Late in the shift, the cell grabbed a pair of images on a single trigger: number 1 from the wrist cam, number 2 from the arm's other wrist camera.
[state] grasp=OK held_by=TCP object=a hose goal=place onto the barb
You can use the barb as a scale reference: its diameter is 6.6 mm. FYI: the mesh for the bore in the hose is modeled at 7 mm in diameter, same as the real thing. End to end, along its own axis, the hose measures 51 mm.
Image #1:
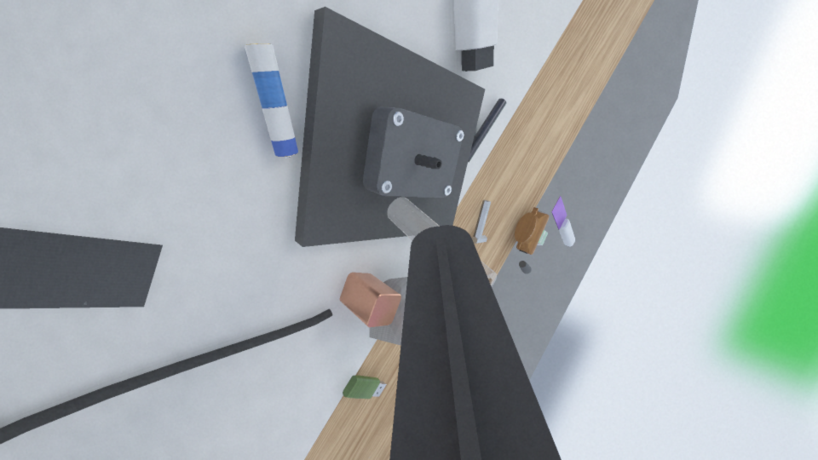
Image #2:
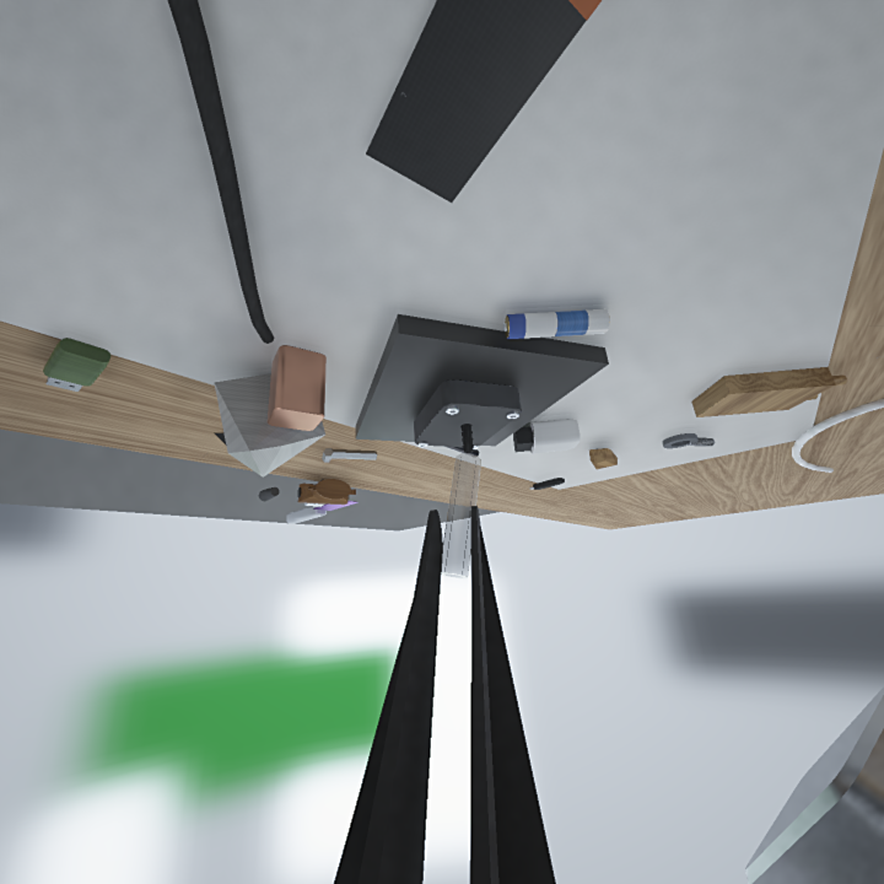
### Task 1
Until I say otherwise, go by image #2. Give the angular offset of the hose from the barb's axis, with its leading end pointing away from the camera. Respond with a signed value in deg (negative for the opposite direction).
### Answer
8
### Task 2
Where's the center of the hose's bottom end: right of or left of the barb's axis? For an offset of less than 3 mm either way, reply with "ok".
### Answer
ok
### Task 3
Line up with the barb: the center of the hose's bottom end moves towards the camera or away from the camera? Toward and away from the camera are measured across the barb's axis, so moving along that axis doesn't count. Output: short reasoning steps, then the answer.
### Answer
Image #2: leading end at [468, 458], barb at [468, 451]
Image #1: leading end at [398, 208], barb at [438, 164]
Let g be the gap along the axis, d the offset away from image #2's camera, and s the offset to the right in image #2
s ≈ -0.3 mm
In image #2 it looks 3.1 mm out along the axis: 0.95 g + 0.3 d = 3.1
In image #1 it looks 21.9 mm across the axis (down is positive): -0.47 d - 0.88 s = 21.9
Solving: g = 17.8 mm, d = -46.0 mm
Answer: Away
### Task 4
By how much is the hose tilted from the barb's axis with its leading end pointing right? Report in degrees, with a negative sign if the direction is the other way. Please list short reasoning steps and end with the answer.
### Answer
Leading end at [468, 458]
50 mm back along its center line: [453, 574]
If it were straight, that would be at [480, 576]
The difference has a component of 26.0 px left
At about 2.52 px/mm, that's 26.0 / 2.52 = 10.3 mm
Its back end leans asin(10.3 / 50) = 12° that way, so its leading end points right
Answer: 12
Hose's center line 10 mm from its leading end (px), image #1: [411, 220]
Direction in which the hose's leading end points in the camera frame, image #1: [-0.58, -0.55, 0.60]
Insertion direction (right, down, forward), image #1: [-0.68, -0.32, 0.66]
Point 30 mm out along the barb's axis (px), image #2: [473, 503]
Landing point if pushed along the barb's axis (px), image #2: [465, 421]
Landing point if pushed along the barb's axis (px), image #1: [373, 198]
